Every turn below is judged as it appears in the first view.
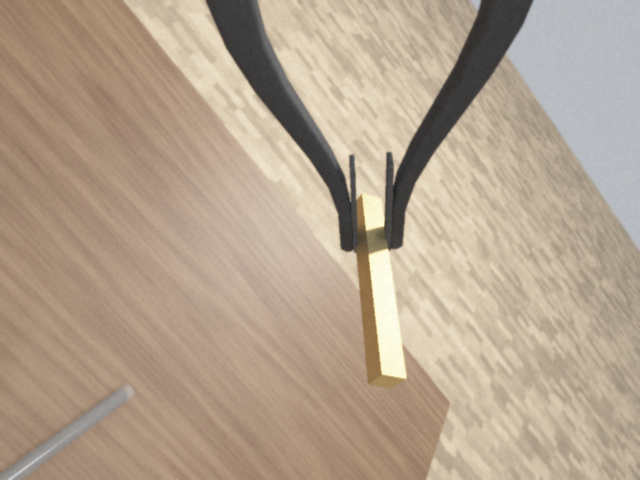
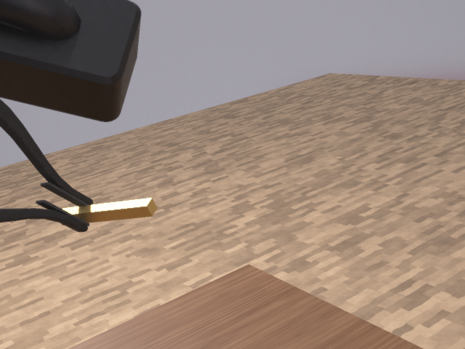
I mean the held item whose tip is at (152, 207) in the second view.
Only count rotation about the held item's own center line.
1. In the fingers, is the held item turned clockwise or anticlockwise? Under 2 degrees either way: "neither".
clockwise

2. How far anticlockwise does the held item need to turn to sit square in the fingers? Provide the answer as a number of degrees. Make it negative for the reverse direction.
30
